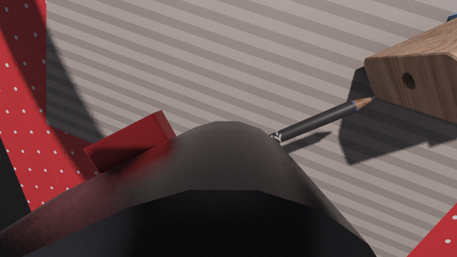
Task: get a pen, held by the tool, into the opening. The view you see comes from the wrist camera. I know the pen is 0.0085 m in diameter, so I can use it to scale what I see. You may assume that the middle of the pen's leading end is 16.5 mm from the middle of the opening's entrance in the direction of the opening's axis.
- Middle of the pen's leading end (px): (376, 96)
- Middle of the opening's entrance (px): (408, 81)
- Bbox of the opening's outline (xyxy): [402, 72, 414, 89]
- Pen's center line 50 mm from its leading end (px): (296, 129)
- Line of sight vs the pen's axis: 73°
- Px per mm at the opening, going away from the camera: 1.0
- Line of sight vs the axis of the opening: 66°
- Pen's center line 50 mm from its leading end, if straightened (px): (295, 128)
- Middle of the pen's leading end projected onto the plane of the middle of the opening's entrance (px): (407, 84)
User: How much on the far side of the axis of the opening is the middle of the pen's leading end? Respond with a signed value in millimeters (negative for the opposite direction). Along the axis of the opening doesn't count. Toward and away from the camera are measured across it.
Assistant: 2.4
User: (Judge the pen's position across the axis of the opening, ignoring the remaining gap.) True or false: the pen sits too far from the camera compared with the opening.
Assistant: True
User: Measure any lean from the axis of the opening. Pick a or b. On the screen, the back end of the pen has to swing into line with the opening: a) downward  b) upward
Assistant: b
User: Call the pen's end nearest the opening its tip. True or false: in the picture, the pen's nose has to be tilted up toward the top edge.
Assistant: False
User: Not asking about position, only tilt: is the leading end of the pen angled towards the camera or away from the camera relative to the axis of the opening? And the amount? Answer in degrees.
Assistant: Towards, 1°
